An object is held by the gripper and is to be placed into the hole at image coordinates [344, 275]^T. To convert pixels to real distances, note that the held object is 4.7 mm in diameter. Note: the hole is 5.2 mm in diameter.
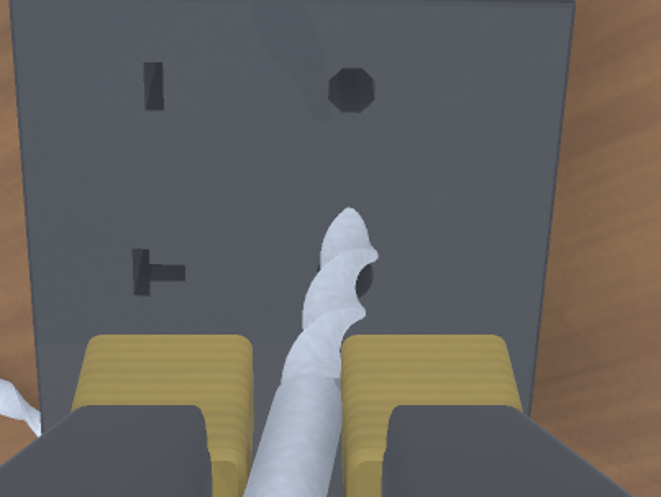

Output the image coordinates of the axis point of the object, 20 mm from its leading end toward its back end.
x=329, y=330
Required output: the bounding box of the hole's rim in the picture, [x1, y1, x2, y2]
[316, 250, 373, 301]
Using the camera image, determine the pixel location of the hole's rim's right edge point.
x=373, y=273
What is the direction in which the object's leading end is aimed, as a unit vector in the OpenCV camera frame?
[0.13, -0.43, 0.90]
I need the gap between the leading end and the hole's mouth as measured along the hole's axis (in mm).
9
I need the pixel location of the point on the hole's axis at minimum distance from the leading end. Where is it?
x=347, y=321
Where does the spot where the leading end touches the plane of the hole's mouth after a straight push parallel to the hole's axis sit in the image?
x=351, y=191
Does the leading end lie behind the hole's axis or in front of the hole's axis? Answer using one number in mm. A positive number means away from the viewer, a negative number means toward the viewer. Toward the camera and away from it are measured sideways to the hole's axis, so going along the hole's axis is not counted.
-8
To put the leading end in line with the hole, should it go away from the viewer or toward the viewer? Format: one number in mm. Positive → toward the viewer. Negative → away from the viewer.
-8
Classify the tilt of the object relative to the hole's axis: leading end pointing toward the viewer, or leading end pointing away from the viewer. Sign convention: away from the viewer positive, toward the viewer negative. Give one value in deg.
5
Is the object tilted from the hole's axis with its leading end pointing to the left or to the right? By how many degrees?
7° right
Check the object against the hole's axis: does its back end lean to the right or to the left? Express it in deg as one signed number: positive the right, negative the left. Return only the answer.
-7
